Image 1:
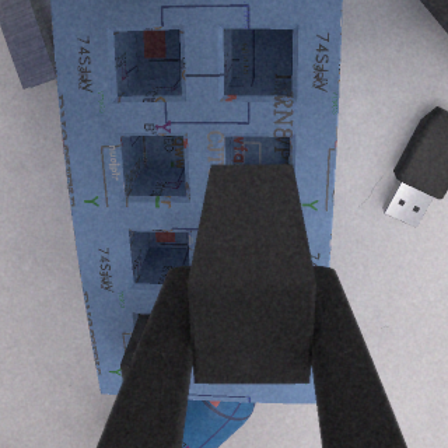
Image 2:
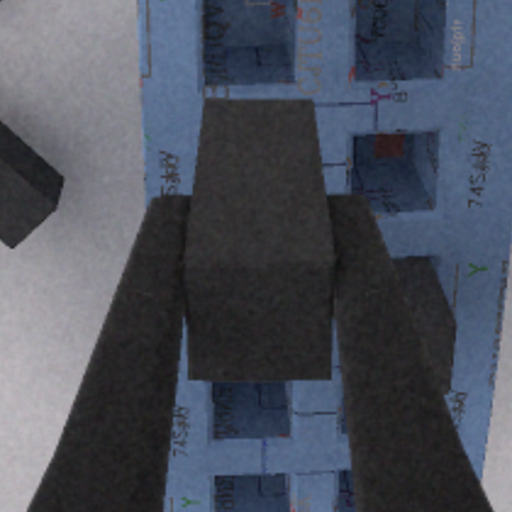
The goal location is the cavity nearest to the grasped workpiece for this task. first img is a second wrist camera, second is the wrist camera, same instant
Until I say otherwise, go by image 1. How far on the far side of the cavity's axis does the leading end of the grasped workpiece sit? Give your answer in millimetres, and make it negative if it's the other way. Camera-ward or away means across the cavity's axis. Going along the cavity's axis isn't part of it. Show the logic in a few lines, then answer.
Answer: Image 1: tip at (251, 201), cavity at (257, 169)
Image 2: tip at (258, 147), cavity at (250, 43)
Let g be the gap along the axis, d the offset away from image 1's camera, and s the offset to the right in image 1
s ≈ -0.2 mm
In image 1 it looks 5.8 mm out along the axis: 0.34 g + 0.94 d = 5.8
In image 2 it looks 14.1 mm out along the axis: 0.31 g - 0.92 d - 0.25 s = 14.1
Solving: g = 30.7 mm, d = -4.9 mm
Answer: -4.9
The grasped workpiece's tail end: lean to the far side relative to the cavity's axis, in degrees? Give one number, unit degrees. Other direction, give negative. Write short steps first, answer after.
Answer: Tip at (251, 201)
30 mm back along its center line: (251, 284)
If it were straight, that would be at (240, 286)
The difference has a component of 4.0 px to the near side
At about 6.32 px/mm, that's 4.0 / 6.32 = 0.6 mm
Its tail end leans asin(0.6 / 30) = 1° that way, so its tip points to the far side
Answer: -1
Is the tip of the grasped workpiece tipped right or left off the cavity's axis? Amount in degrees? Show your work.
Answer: Tip at (251, 201)
30 mm back along its center line: (251, 284)
If it were straight, that would be at (240, 286)
The difference has a component of 11.3 px right
At about 7.37 px/mm, that's 11.3 / 7.37 = 1.5 mm
Its tail end leans asin(1.5 / 30) = 3° that way, so its tip points left
Answer: 3° left
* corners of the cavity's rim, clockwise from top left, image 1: (224, 137), (291, 138), (289, 200), (225, 198)
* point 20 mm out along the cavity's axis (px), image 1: (253, 203)
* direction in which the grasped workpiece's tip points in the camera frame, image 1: [0.00, -0.43, 0.90]
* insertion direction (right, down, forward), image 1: [0.05, -0.44, 0.90]
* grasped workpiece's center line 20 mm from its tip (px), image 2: (259, 217)
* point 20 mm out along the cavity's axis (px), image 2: (257, 85)
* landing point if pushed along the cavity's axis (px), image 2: (248, 71)
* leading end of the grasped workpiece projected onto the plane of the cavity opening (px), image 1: (259, 149)
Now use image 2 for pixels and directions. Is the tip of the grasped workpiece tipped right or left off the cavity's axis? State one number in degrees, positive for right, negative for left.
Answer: 3
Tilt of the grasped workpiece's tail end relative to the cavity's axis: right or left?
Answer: left
